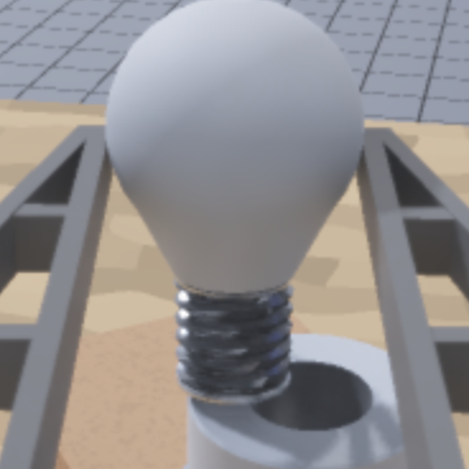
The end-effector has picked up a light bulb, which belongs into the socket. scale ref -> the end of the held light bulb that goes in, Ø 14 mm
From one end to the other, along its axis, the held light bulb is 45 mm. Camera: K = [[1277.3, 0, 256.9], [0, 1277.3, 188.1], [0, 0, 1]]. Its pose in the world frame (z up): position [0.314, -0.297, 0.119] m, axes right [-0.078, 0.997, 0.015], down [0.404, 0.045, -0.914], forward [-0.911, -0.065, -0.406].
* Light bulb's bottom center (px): (233, 381)
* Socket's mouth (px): (309, 394)
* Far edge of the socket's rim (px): (308, 360)
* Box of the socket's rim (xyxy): [246, 360, 372, 431]
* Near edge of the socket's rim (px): (310, 431)
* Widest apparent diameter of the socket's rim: 127 px
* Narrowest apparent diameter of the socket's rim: 70 px
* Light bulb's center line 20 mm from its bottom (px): (234, 221)
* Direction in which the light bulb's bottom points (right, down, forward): [-0.01, 0.96, 0.29]
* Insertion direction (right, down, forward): [-0.01, 0.91, 0.41]
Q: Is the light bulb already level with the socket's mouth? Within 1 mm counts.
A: Yes
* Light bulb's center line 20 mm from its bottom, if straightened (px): (234, 229)
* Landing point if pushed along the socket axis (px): (233, 388)
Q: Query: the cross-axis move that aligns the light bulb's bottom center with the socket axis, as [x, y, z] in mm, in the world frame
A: [0.4, 9.0, 0.0]
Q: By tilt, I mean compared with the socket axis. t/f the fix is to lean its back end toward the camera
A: true
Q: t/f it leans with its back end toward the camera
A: false
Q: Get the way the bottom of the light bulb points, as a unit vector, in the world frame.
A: [0.12, 0.01, -0.99]
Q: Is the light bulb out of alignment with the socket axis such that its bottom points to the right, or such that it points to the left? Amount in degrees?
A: 0.4 degrees right
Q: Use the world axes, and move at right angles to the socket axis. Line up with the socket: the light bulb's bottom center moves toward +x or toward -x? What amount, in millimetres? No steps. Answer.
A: 0.4 mm +x
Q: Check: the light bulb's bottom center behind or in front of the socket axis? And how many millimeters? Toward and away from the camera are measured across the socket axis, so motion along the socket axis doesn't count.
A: 0.9 mm behind
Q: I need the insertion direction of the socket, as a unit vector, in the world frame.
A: [0.00, 0.00, -1.00]
